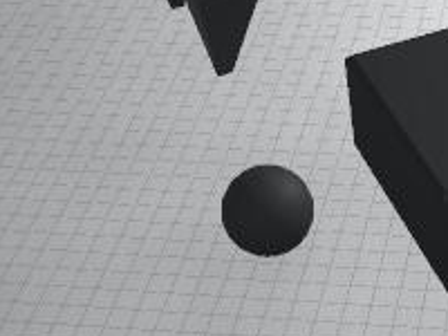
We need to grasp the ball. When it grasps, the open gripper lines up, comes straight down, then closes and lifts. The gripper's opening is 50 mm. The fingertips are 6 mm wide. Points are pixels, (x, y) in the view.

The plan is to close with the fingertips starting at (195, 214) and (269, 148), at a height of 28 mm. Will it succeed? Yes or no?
No
